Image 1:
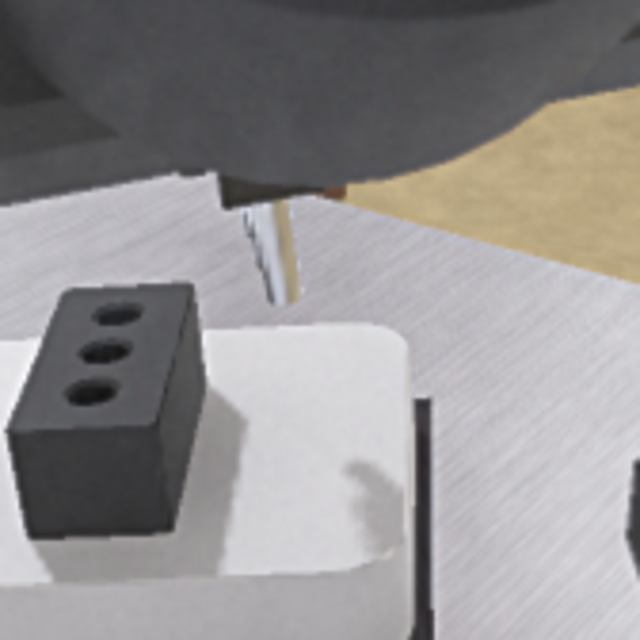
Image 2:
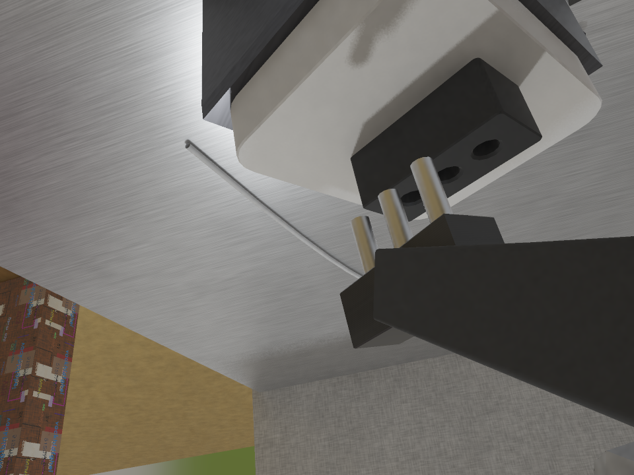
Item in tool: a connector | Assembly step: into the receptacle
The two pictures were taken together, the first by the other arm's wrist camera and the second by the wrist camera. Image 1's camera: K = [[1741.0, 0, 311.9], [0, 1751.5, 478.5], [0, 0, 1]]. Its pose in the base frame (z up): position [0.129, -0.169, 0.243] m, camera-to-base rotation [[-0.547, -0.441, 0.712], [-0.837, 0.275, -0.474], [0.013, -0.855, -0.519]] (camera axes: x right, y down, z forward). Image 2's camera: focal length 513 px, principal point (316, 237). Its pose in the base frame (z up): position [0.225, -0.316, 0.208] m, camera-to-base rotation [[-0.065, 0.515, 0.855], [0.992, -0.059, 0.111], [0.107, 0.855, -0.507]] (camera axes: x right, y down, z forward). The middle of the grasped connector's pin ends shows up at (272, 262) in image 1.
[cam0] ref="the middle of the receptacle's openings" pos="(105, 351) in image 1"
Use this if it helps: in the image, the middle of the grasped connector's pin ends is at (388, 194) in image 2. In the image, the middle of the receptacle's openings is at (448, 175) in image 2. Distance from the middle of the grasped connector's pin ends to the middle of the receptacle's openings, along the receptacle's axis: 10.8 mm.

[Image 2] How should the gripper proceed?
Swing the connector's tail end 3 degrees to the near side, pivoting on its leading end. Roll it 12 degrees clockwise, as seen from its tail end. Shift the connector 14.7 mm right and 19.9 mm to the far side. Then slide it straight in.
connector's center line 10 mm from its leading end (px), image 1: (261, 195)
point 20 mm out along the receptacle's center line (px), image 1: (84, 218)
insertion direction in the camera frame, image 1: [0.09, 0.85, 0.51]
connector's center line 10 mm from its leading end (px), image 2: (400, 233)
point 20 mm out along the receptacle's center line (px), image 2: (472, 243)
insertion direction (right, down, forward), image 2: [-0.18, -0.88, 0.45]
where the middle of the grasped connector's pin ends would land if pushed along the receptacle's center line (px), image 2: (376, 155)
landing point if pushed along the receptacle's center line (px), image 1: (279, 332)
